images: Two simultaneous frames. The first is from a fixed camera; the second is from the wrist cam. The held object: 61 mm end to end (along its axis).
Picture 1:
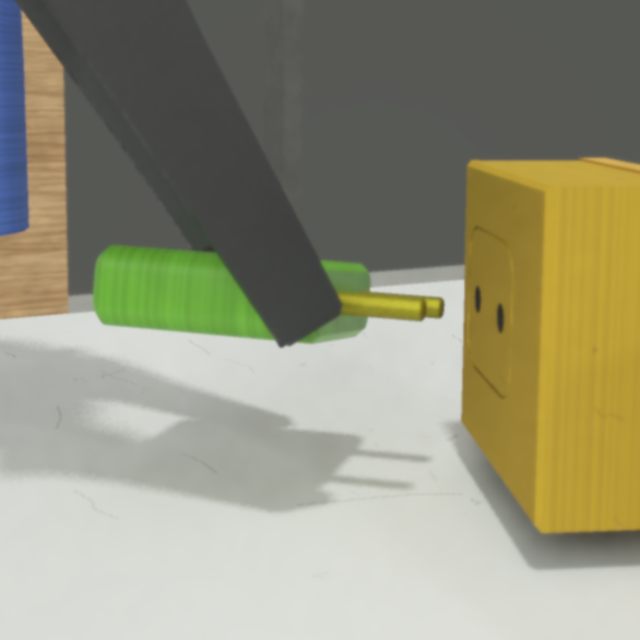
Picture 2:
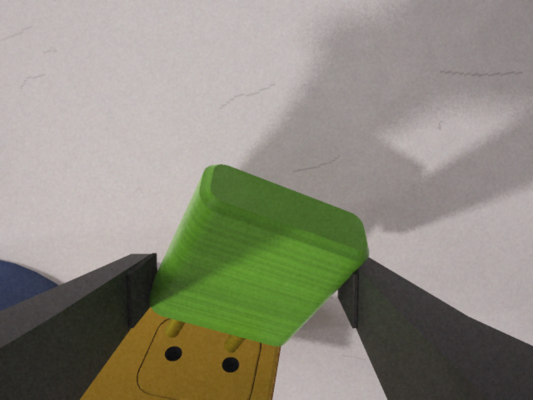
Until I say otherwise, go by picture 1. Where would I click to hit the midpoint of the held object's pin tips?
(434, 309)
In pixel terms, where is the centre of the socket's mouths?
(488, 308)
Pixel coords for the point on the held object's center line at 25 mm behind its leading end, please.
(308, 298)
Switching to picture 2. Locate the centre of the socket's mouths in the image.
(201, 359)
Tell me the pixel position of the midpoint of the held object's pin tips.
(201, 339)
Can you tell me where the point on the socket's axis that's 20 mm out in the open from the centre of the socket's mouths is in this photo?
(200, 320)
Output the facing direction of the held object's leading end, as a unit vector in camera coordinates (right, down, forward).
[-0.43, 0.67, 0.61]
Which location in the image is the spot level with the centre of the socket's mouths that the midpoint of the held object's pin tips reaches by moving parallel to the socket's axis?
(201, 359)
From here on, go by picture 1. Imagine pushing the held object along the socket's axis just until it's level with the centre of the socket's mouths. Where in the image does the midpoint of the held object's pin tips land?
(488, 308)
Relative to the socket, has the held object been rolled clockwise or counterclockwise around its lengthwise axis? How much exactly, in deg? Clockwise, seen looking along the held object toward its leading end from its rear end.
counterclockwise, 9.2°
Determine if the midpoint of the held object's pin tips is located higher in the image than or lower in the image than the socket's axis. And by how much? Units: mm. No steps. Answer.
0 mm
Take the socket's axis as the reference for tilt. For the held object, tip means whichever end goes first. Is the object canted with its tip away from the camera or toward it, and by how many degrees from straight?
Tip toward the camera, 20.9°
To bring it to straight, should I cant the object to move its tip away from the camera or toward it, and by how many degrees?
Tip away from the camera, 20.9°
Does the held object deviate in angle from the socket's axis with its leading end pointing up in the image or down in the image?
down
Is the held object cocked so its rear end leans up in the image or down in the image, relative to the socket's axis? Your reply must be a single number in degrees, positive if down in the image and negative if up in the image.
-5.3
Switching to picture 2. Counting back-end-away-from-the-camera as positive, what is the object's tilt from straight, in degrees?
-8.4 degrees
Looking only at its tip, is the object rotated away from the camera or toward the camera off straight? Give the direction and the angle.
Away from the camera, 8.4°
